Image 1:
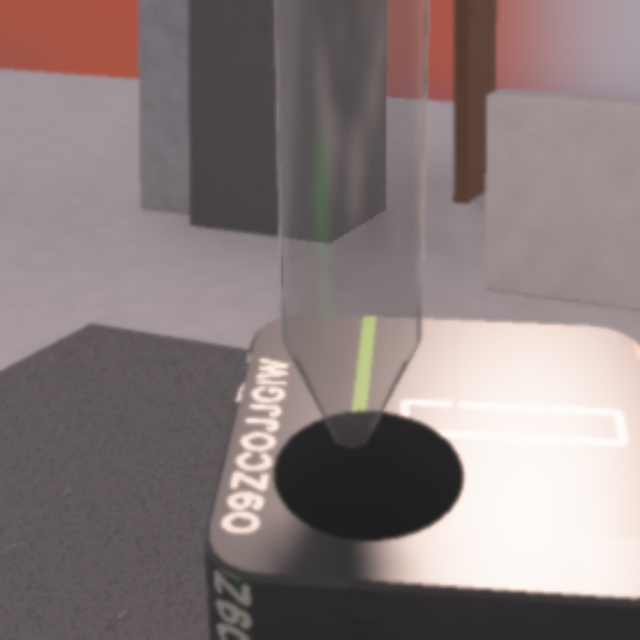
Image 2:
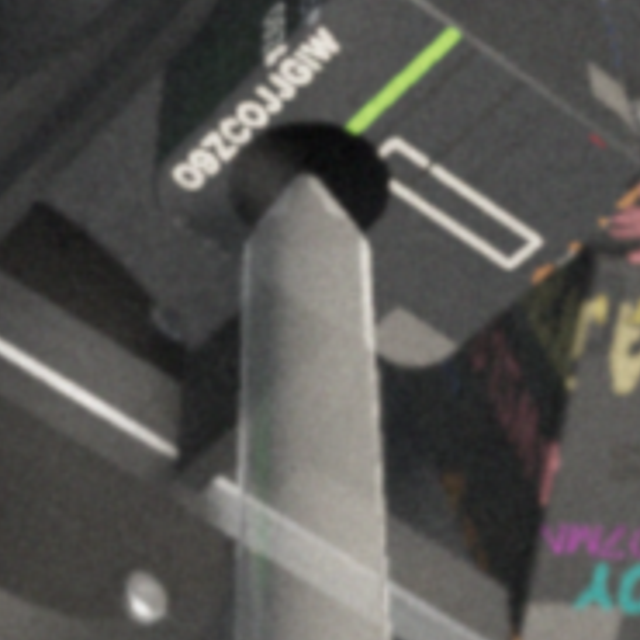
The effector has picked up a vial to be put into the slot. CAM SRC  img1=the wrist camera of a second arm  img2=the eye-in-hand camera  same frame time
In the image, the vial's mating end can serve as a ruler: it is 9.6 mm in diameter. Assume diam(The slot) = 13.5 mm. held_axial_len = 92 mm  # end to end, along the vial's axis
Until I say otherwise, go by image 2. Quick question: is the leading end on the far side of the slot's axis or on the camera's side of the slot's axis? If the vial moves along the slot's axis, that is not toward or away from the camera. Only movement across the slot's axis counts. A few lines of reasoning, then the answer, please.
Image 2: leading end at (305, 187), slot at (309, 186)
Image 1: leading end at (351, 436), slot at (368, 471)
Let g be the gap along the axis, d the offset away from image 2's camera, and s the offset to the right in image 2
s ≈ -0.4 mm
In image 2 it looks 0.1 mm out along the axis: 0.61 g + 0.79 d = 0.1
In image 1 it looks 2.3 mm out along the axis: 0.77 g - 0.51 d + 0.38 s = 2.3
Solving: g = 2.2 mm, d = -1.5 mm
Answer: camera's side
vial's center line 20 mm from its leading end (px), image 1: (351, 183)
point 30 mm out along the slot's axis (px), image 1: (366, 79)
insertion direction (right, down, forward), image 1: [0.02, 0.94, 0.33]
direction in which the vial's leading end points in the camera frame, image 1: [0.01, 0.94, 0.33]
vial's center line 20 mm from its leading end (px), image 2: (307, 358)
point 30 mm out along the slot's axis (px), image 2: (311, 450)
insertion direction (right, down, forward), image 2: [0.08, -0.54, 0.84]
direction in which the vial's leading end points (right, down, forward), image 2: [0.07, -0.55, 0.83]
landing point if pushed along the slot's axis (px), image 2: (304, 171)
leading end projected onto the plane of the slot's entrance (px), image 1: (351, 461)
